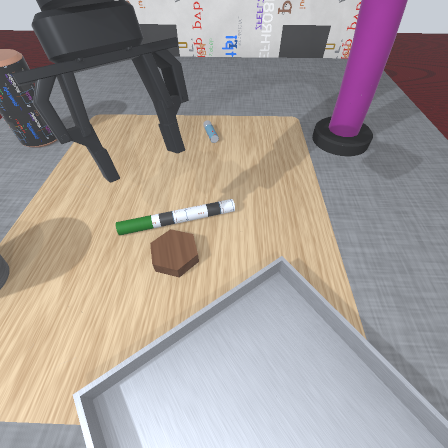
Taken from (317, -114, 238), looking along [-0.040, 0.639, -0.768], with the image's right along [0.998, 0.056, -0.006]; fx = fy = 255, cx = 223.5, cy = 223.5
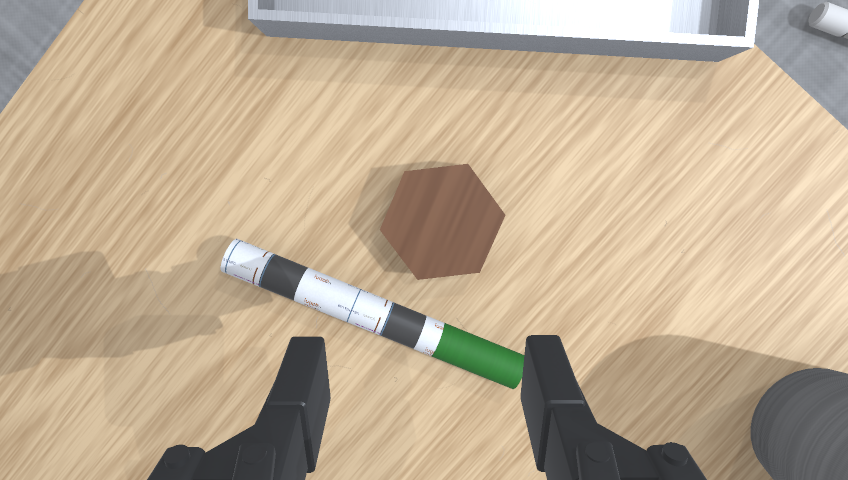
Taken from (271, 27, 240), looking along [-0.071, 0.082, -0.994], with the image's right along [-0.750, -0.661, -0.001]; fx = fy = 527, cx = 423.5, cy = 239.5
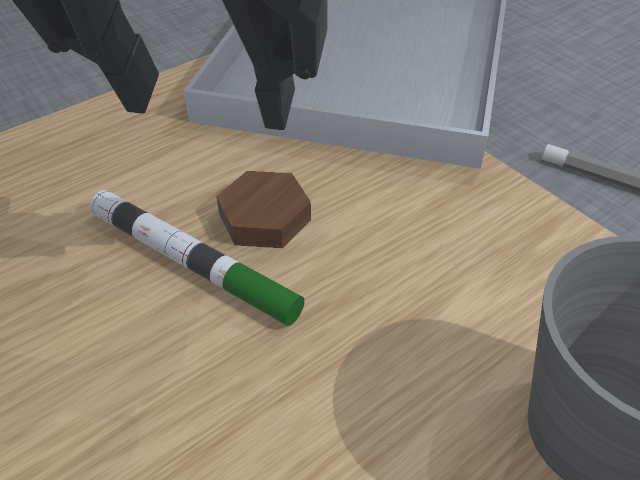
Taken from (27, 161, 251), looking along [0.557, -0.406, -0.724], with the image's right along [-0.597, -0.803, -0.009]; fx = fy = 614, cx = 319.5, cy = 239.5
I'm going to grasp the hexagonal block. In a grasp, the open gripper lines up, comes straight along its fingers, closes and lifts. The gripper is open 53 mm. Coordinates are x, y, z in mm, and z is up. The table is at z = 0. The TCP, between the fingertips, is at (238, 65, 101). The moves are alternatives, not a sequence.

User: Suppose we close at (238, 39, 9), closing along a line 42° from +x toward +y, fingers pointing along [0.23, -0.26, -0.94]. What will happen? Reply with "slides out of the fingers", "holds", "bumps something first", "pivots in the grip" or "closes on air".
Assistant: bumps something first

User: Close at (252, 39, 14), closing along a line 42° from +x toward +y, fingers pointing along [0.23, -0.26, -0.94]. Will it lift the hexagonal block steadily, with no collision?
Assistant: No

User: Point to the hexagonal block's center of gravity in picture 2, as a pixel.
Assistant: (441, 221)

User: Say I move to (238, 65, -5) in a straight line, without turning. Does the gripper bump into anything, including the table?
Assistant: Yes.

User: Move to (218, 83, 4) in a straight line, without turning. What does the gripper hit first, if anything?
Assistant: The marker

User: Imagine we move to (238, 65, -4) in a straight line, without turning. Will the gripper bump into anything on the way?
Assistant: Yes.
